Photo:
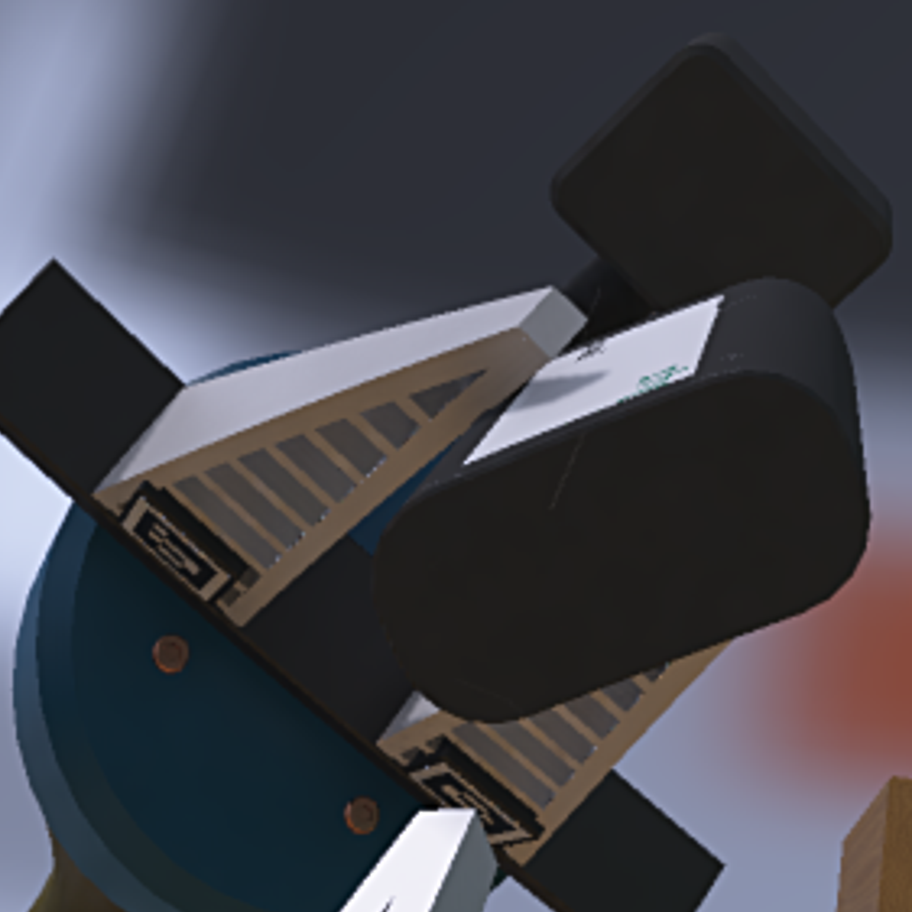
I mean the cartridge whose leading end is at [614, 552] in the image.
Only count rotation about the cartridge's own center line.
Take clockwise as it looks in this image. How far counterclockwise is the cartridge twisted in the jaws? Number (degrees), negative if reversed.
-24
